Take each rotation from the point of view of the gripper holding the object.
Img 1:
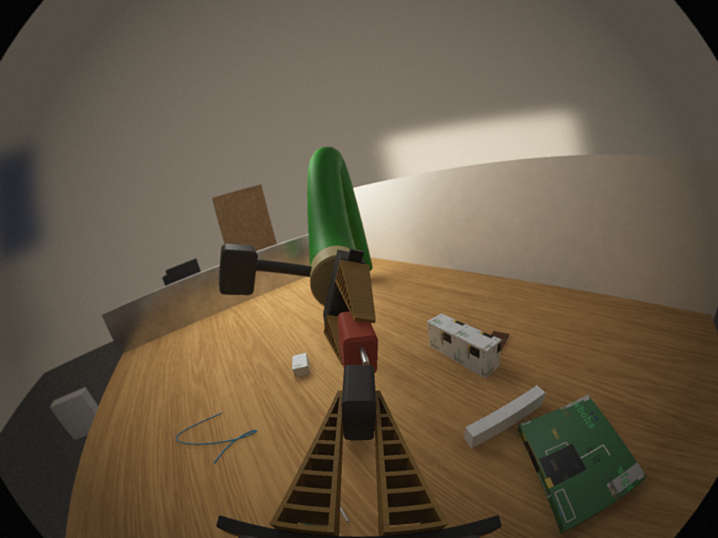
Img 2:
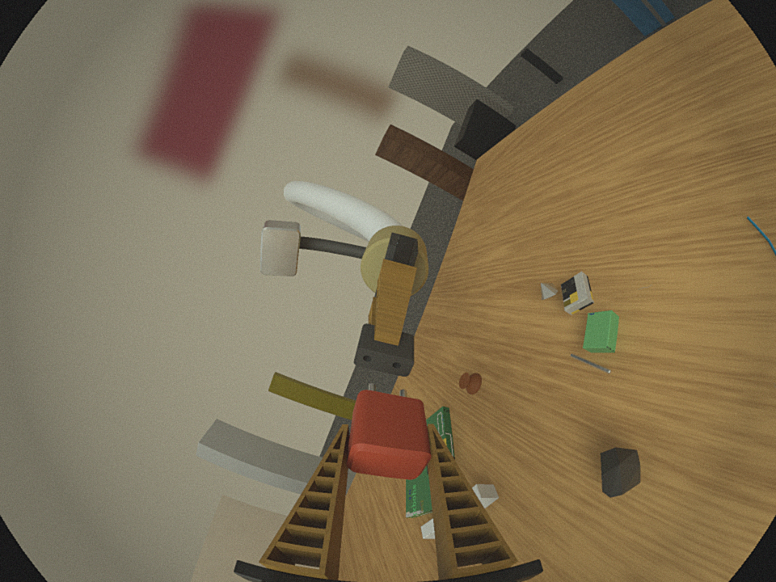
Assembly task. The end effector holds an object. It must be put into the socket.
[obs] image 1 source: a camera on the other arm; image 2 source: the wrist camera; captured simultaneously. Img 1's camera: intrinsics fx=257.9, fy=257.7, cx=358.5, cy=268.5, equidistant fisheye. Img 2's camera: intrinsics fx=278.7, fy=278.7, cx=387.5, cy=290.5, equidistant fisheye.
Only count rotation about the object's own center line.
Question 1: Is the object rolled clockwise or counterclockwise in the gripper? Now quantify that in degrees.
Clockwise, 15 deg
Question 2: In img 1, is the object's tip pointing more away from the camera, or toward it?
Toward
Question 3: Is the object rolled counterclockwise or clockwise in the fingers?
Clockwise
